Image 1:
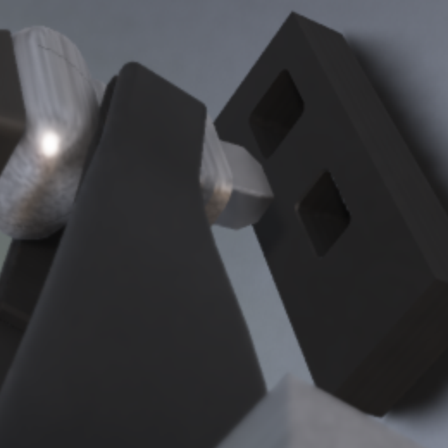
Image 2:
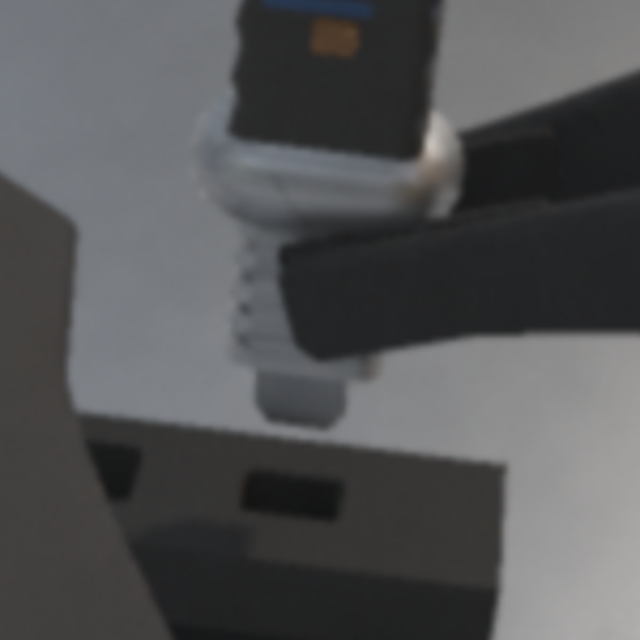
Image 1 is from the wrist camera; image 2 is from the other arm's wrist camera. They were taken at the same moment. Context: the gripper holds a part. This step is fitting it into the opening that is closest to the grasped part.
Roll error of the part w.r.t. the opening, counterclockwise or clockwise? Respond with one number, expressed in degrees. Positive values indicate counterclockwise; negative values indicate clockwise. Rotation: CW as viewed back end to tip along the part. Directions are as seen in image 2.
-1
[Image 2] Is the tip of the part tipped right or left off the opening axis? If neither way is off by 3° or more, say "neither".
neither
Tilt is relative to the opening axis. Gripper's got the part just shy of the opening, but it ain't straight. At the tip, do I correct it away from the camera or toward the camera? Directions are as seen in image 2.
Toward
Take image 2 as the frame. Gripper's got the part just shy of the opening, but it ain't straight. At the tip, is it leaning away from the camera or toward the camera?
Away
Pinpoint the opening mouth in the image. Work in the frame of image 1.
(321, 213)
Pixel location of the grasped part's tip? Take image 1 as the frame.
(258, 193)
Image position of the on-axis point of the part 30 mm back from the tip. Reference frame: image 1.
(48, 134)
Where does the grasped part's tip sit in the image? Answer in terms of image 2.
(300, 414)
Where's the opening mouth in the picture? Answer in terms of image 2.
(291, 494)
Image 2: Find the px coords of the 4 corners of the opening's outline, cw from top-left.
(246, 468), (343, 480), (338, 520), (238, 508)
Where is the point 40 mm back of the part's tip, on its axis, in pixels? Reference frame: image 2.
(333, 88)
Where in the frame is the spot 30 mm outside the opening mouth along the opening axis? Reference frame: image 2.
(315, 260)
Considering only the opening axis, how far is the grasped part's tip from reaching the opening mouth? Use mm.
10.8 mm
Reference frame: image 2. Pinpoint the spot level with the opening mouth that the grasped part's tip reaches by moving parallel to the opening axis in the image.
(292, 495)
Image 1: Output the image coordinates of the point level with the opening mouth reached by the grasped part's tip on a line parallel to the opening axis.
(321, 214)
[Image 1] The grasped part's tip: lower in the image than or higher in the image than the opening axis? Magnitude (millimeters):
lower, 0.2 mm
